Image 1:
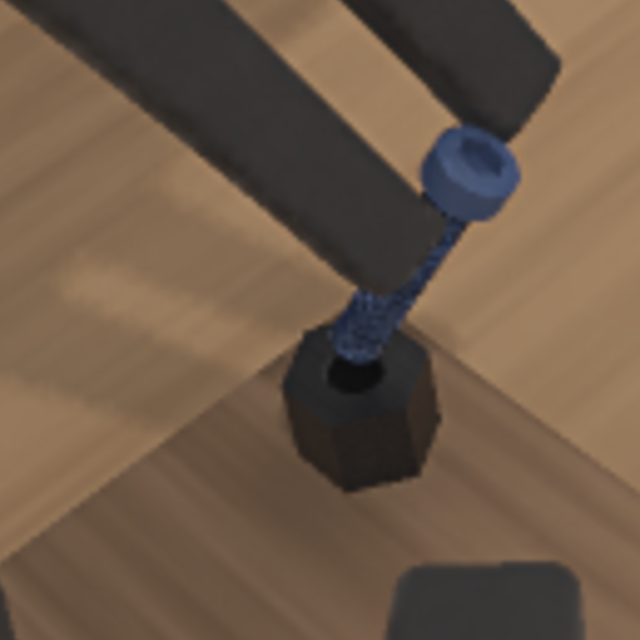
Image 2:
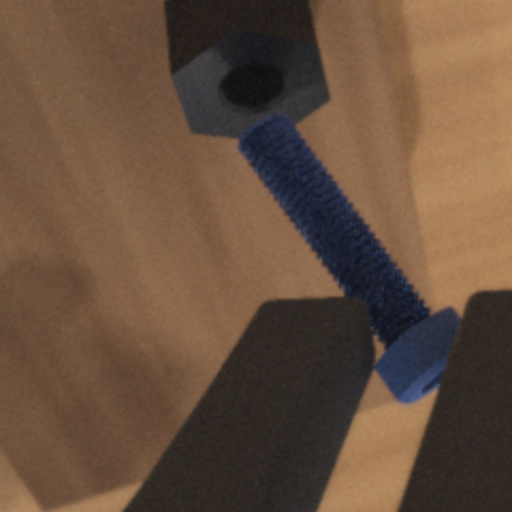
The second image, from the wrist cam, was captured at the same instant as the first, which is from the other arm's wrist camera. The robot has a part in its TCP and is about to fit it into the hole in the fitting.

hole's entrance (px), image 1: [354, 368]
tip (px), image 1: [354, 342]
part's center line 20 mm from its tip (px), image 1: [473, 168]
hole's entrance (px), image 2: [254, 88]
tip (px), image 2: [261, 131]
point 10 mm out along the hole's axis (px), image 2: [270, 190]
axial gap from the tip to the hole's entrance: 3.7 mm
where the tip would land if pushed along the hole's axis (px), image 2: [255, 95]
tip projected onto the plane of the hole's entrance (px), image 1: [361, 374]
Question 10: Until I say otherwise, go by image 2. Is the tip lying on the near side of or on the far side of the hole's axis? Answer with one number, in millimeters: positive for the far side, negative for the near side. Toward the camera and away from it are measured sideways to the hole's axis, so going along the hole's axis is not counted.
+0.7
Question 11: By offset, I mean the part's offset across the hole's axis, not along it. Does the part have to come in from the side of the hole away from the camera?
Yes
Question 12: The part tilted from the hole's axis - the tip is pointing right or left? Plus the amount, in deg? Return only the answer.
left, 23 degrees
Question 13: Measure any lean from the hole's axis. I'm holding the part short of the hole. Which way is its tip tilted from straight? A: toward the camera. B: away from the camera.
A
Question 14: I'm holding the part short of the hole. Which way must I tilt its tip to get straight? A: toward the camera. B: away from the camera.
B
